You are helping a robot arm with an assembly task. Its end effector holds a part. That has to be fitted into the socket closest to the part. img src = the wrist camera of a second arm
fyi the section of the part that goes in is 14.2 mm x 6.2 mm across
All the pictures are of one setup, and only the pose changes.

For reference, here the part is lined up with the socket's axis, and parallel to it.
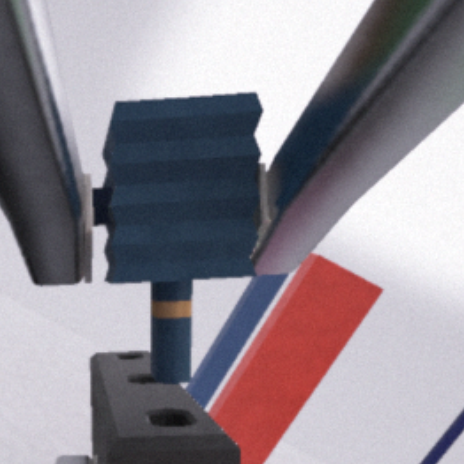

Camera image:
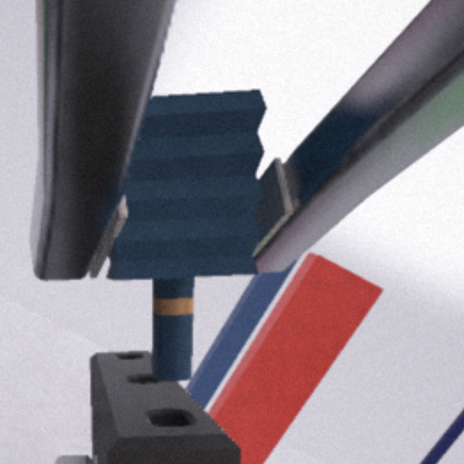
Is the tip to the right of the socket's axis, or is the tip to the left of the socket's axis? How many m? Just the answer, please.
0.0001 m right
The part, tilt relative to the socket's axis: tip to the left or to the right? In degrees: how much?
0°
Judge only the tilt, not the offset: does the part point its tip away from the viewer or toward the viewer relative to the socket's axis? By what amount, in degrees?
0°
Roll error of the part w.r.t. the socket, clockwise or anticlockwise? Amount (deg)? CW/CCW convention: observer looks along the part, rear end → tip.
0°
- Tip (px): x=171, y=375
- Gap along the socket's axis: 0.0077 m

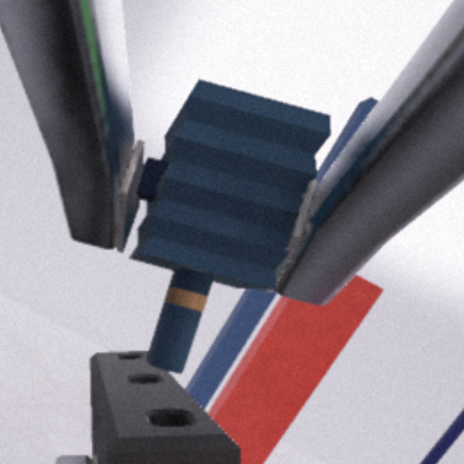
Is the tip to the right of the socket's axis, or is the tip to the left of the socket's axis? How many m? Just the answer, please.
0.0013 m left
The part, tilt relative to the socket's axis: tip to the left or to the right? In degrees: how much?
17° left
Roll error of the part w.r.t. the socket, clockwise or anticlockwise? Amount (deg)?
1° clockwise
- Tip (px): x=163, y=366
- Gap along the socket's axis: 0.0090 m

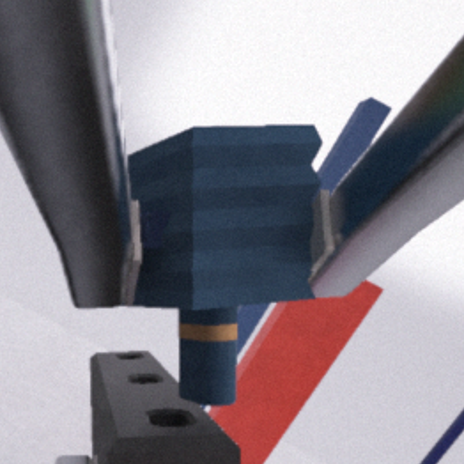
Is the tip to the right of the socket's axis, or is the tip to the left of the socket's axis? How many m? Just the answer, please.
0.0065 m right
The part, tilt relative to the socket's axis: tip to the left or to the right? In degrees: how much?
1° right
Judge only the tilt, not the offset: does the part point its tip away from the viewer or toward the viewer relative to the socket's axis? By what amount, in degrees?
0°
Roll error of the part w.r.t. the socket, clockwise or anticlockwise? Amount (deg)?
20° anticlockwise
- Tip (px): x=206, y=400
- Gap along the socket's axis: 0.0029 m

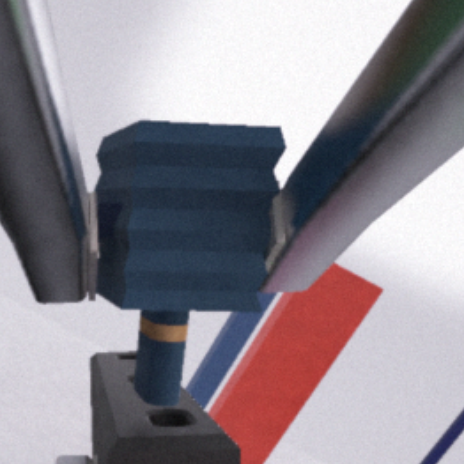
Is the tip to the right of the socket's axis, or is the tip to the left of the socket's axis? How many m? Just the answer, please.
0.0027 m left
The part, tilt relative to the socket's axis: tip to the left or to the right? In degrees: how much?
6° left
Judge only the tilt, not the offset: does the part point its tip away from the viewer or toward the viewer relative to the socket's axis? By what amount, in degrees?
4° away
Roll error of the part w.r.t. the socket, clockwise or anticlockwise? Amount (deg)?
9° anticlockwise
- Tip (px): x=155, y=396
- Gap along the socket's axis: 0.0042 m

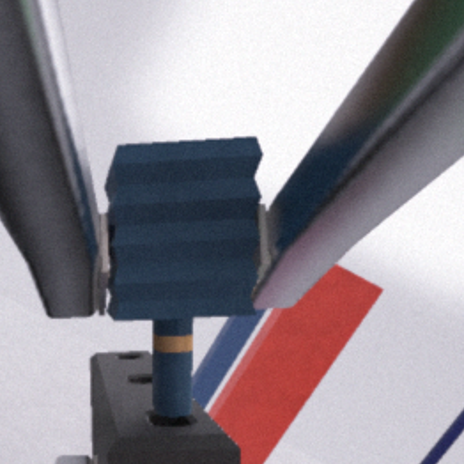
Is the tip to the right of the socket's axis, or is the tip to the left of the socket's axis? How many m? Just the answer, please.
0.0002 m right
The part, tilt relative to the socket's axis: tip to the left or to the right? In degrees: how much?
0°
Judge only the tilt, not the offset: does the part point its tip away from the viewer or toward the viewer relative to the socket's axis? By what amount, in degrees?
0°
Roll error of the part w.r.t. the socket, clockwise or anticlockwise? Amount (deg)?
0°
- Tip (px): x=171, y=409
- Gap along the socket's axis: 0.0014 m

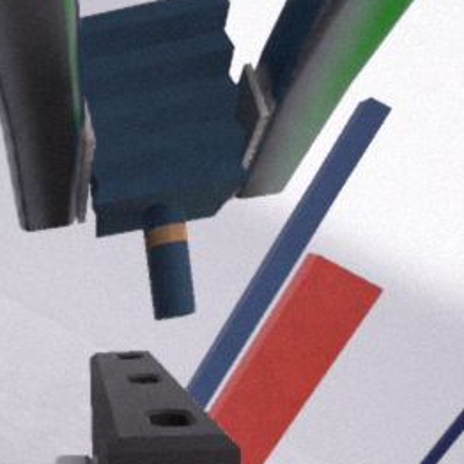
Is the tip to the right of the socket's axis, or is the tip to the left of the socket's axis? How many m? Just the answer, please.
0.0007 m right
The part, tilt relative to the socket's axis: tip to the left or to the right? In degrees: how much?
8° right
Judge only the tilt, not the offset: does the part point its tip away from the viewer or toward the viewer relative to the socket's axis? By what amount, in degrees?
6° toward
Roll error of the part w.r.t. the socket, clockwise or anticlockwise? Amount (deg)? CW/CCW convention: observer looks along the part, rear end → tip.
1° clockwise
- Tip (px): x=174, y=316
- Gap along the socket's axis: 0.0186 m

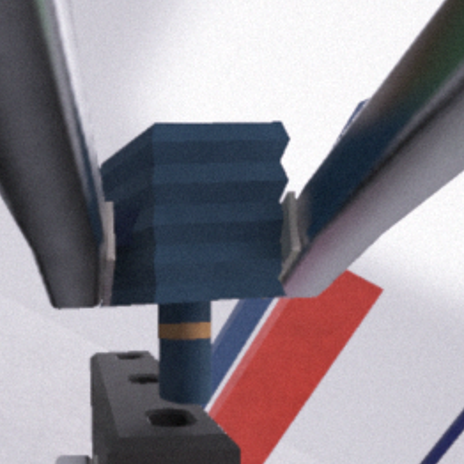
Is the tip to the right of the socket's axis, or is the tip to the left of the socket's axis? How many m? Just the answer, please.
0.0025 m right
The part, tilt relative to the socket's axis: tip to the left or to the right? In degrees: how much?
1° right
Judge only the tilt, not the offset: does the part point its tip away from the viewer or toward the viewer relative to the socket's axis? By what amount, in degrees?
3° toward
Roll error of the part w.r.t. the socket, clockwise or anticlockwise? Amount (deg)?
14° anticlockwise
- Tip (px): x=184, y=400
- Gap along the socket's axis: 0.0032 m
